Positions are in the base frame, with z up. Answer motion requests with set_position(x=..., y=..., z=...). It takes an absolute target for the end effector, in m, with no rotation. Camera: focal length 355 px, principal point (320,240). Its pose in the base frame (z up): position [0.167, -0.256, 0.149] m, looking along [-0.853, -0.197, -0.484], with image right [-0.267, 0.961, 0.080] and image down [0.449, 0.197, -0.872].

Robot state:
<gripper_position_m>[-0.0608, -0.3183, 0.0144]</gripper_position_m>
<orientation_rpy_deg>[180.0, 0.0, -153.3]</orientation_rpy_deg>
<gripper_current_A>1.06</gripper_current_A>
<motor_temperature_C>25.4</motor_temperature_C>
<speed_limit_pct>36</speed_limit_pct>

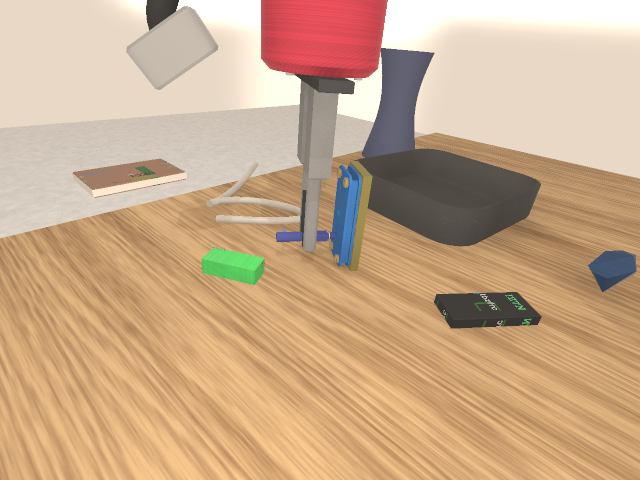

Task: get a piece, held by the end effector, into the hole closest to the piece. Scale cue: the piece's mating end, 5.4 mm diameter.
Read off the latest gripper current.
1.06 A
